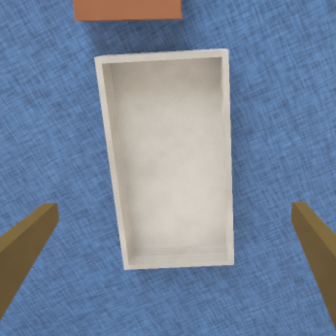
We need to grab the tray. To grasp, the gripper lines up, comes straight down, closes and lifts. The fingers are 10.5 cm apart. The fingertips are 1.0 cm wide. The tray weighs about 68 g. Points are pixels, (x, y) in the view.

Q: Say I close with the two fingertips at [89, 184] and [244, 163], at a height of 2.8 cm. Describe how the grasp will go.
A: The fingers miss it, and close on air.
